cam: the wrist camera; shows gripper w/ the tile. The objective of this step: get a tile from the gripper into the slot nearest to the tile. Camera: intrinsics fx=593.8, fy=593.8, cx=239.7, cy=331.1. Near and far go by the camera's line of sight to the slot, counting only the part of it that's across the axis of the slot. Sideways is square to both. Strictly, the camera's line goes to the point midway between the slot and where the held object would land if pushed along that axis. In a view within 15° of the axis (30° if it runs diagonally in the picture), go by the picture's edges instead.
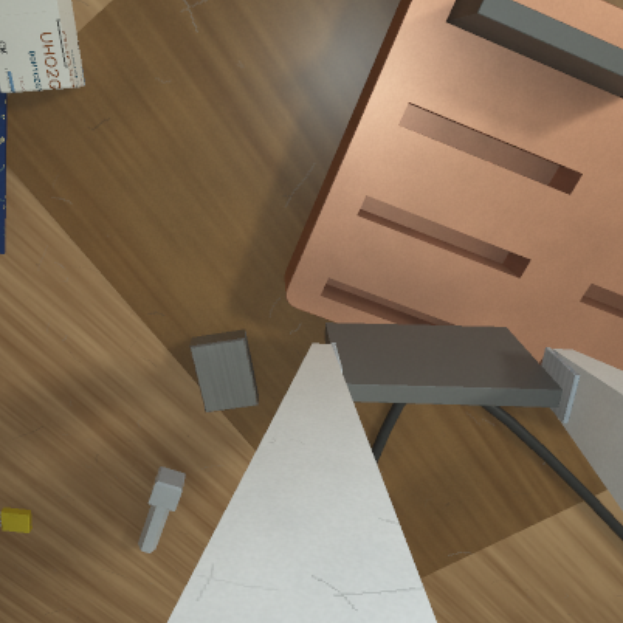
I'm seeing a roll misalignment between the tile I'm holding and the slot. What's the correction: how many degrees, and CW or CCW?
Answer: 20° CW
